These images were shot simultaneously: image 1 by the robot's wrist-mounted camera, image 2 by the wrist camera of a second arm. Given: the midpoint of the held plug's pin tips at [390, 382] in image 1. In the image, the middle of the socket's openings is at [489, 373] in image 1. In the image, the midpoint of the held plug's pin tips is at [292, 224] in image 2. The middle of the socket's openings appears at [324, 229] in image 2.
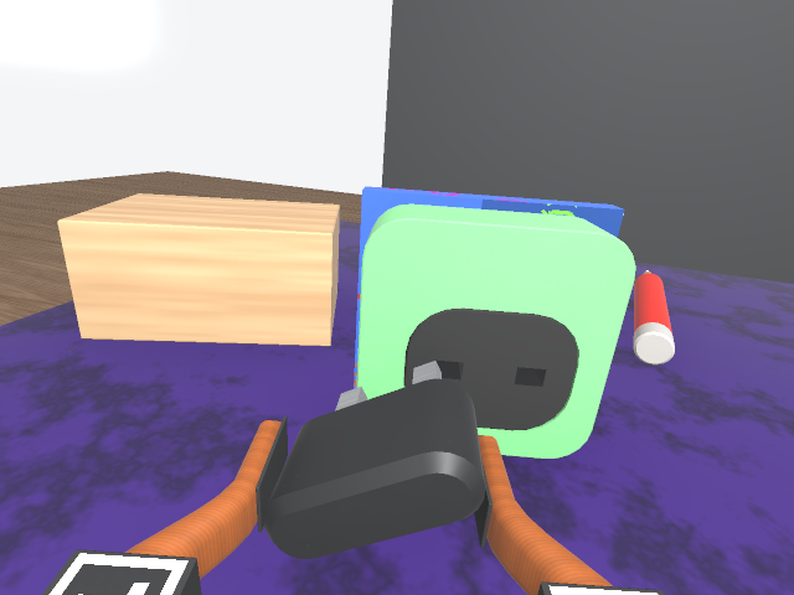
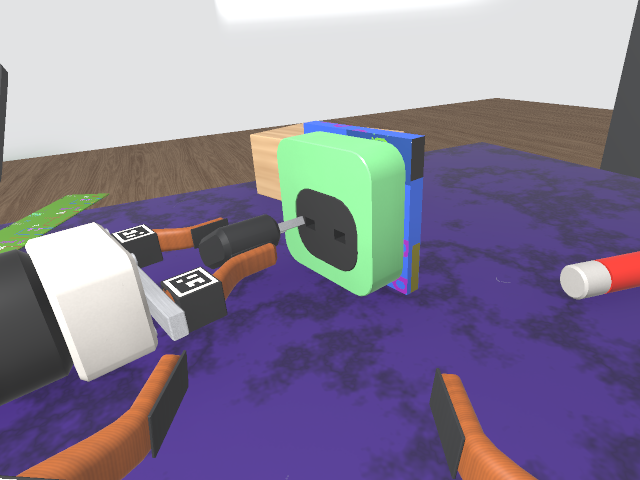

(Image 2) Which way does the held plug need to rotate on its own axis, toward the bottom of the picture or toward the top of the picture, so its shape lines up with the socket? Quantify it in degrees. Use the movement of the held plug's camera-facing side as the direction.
28° down
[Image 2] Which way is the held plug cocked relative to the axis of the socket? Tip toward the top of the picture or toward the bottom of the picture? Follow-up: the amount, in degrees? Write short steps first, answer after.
Tip at [292, 224]
30 mm back along its center line: [240, 241]
If it were straight, that would be at [241, 242]
The difference has a component of 1.2 px toward the top of the picture
At about 2.06 px/mm, that's 1.2 / 2.06 = 0.6 mm
Its back end leans asin(0.6 / 30) = 1° that way, so its tip points toward the bottom of the picture
=> 1° down
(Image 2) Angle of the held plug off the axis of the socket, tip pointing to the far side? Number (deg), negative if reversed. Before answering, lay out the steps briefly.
Tip at [292, 224]
30 mm back along its center line: [240, 241]
If it were straight, that would be at [241, 242]
The difference has a component of 0.9 px to the far side
At about 0.81 px/mm, that's 0.9 / 0.81 = 1.1 mm
Its back end leans asin(1.1 / 30) = 2° that way, so its tip points to the near side
=> -2
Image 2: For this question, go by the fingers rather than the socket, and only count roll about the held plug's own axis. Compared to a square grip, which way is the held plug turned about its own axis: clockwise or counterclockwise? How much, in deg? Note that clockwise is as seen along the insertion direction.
28° counterclockwise
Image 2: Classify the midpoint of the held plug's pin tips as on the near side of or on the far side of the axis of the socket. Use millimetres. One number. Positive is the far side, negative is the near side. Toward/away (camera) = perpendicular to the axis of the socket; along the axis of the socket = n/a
25.6
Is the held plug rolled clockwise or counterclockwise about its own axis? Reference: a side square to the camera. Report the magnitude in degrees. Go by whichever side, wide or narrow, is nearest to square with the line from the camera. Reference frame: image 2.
3° counterclockwise
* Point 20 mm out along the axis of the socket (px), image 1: [503, 419]
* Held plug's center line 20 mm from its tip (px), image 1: [382, 428]
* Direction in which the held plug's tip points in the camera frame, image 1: [0.10, -0.35, 0.93]
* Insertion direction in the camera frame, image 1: [0.05, -0.36, 0.93]
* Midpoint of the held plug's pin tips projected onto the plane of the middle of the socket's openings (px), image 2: [293, 224]
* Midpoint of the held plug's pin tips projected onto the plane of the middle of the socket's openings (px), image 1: [390, 380]
